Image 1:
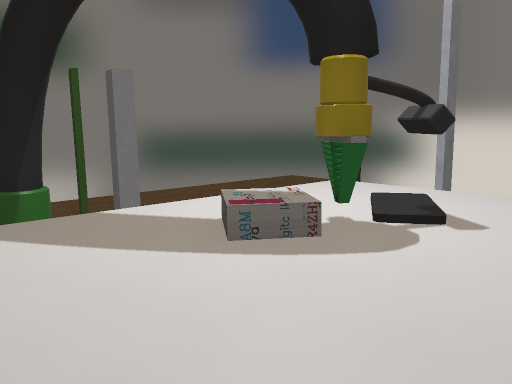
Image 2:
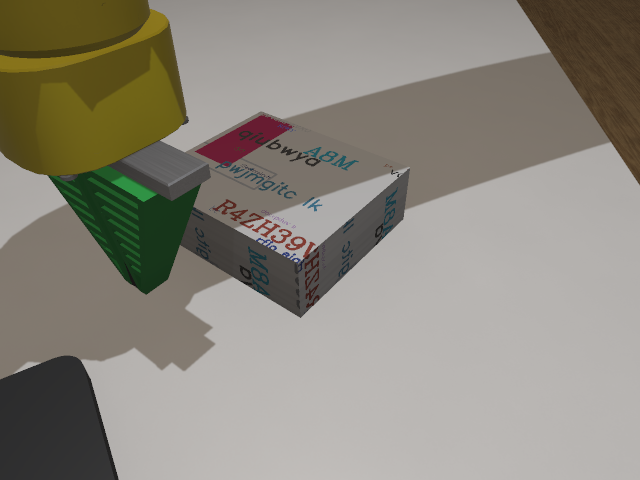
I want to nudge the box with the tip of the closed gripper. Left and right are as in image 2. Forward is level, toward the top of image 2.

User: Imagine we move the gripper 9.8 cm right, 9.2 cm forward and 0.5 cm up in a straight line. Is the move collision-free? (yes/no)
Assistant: no
